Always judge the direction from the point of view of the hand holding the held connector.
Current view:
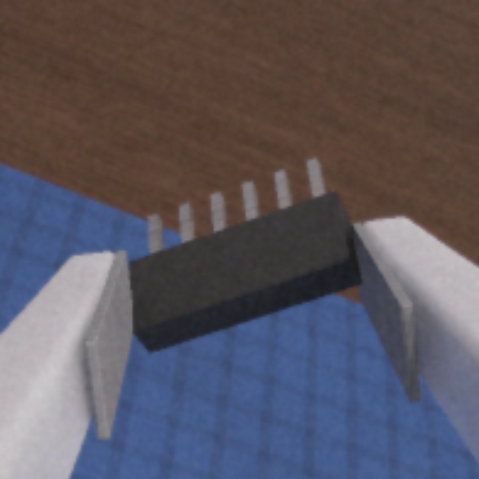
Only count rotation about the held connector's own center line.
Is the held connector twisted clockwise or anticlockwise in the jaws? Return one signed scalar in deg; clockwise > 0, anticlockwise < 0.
-18.0
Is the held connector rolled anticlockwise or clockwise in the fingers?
anticlockwise
